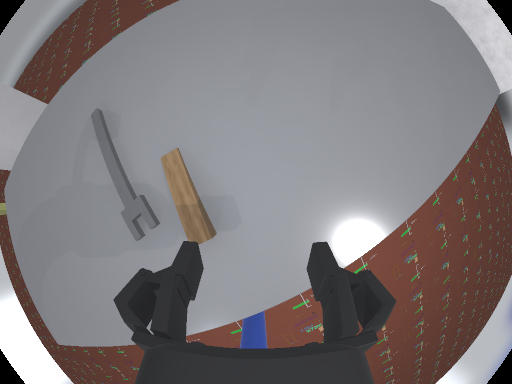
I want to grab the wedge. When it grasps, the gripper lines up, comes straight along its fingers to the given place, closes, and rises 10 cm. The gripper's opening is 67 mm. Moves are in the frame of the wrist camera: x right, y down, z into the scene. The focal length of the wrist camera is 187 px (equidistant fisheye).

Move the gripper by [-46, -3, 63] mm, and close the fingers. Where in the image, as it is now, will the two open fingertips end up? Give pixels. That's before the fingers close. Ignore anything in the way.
[175, 228] and [242, 231]

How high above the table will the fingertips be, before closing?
10 mm

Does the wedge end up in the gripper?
Yes
